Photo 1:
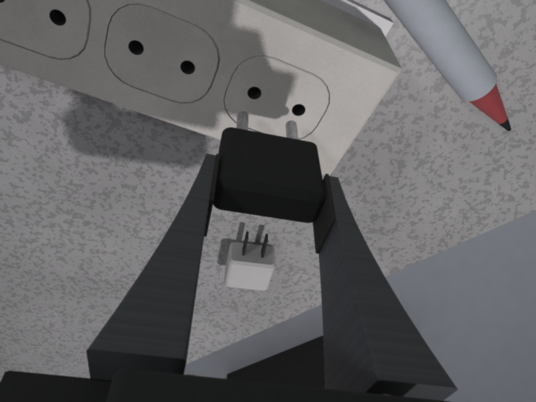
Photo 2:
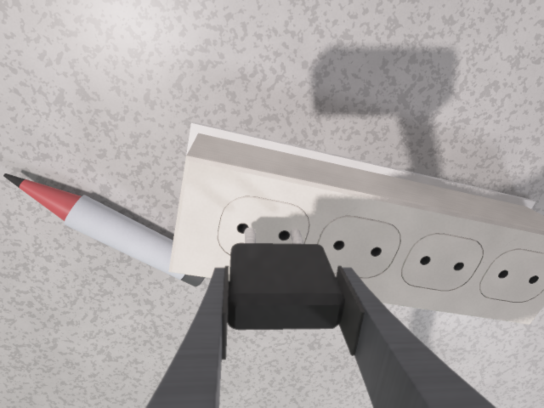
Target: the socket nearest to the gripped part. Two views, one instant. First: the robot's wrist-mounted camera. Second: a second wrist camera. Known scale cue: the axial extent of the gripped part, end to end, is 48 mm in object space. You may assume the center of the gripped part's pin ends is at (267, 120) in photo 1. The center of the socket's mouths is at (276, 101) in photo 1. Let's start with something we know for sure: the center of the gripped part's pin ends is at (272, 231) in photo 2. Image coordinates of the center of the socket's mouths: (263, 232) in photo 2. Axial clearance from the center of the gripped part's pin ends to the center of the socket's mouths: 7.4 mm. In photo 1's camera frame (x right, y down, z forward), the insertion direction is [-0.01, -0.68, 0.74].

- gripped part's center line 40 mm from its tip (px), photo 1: (268, 188)
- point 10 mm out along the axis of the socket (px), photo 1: (277, 115)
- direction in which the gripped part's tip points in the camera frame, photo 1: [-0.01, -0.68, 0.73]
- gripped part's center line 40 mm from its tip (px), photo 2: (283, 297)
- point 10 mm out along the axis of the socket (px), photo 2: (265, 244)
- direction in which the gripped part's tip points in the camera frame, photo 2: [-0.08, -0.42, 0.91]
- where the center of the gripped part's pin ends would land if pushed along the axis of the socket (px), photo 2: (270, 223)
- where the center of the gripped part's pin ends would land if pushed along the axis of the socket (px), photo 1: (267, 109)

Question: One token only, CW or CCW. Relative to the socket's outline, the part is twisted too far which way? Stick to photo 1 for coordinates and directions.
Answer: CCW

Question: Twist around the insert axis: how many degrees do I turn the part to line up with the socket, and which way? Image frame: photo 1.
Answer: 10°, clockwise

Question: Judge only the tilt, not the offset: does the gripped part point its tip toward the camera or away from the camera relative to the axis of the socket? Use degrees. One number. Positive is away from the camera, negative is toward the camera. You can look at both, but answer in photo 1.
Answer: 0

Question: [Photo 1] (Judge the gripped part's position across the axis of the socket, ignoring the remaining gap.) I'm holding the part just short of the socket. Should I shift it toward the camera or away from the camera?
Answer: I should shift it toward the camera.

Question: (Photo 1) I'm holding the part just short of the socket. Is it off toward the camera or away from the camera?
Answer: It's off away from the camera.

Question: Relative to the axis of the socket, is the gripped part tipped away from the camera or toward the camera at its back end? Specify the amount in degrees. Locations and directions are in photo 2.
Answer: 0°

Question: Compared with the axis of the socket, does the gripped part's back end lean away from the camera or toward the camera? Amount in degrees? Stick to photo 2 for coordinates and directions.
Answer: 0°

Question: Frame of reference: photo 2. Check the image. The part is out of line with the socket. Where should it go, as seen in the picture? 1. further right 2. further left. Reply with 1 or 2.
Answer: 2
